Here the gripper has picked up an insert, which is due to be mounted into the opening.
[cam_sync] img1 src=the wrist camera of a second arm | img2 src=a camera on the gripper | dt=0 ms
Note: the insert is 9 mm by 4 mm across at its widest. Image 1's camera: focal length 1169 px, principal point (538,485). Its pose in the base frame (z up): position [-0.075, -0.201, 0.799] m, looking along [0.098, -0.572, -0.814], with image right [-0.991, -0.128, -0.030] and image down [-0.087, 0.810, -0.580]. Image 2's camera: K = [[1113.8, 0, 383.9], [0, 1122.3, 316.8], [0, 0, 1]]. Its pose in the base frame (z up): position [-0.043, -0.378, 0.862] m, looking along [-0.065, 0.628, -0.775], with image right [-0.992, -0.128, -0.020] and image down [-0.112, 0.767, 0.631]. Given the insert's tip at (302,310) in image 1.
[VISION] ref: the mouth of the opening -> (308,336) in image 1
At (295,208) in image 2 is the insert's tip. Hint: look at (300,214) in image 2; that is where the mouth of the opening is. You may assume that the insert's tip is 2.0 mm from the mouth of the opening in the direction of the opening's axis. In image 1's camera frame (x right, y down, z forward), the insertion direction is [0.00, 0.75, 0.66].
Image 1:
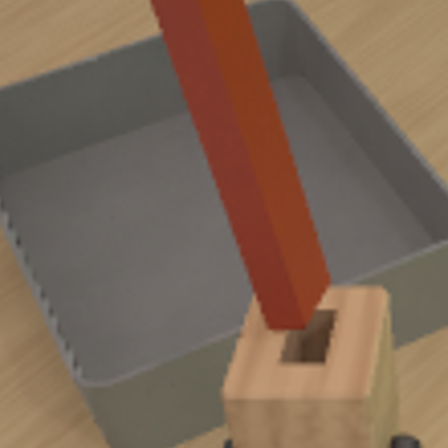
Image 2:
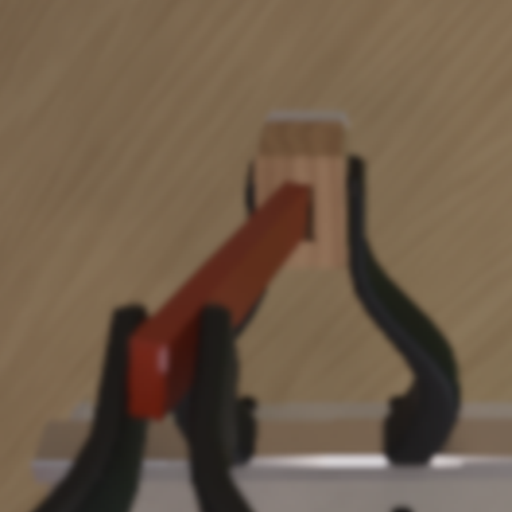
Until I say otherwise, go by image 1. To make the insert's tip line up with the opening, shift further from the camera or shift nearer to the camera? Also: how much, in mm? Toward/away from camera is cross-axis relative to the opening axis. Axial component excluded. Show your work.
Image 1: leading end at (302,310), opening at (308,336)
Image 2: leading end at (295,208), opening at (300,214)
Let g be the gap along the axis, d the offset away from image 1's camera, and s the offset to the right in image 1
s ≈ -0.2 mm
In image 1 it looks 2.7 mm out along the axis: 0.83 g + 0.55 d = 2.7
In image 2 it looks -0.7 mm out along the axis: 0.36 g - 0.85 d - 0.38 s = -0.7
Solving: g = 2.1 mm, d = 1.8 mm
So: Nearer, 1.8 mm
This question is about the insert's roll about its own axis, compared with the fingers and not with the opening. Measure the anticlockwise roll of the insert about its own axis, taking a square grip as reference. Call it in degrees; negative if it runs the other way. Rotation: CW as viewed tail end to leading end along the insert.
-8
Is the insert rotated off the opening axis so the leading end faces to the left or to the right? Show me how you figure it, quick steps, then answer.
Leading end at (302,310)
20 mm back along its center line: (236,113)
If it were straight, that would be at (271,117)
The difference has a component of 34.5 px to the left
At about 11.54 px/mm, that's 34.5 / 11.54 = 3.0 mm
Its tail end leans asin(3.0 / 20) = 9° that way, so its leading end points to the right
So: Right
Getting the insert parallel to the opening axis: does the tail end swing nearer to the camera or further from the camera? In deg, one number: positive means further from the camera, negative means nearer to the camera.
-7
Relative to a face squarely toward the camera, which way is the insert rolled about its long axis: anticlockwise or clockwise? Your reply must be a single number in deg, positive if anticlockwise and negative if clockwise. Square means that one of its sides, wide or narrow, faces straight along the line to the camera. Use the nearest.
-25
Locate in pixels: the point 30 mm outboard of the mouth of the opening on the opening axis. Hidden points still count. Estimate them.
(261,33)
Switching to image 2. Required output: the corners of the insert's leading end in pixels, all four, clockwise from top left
(289,183), (306,186), (301,234), (284,231)
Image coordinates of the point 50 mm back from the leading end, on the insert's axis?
(193,326)
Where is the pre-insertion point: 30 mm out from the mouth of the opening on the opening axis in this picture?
(287,294)
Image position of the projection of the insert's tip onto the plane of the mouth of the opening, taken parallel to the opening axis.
(296,204)
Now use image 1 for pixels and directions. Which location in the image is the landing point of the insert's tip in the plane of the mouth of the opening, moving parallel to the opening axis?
(304,327)
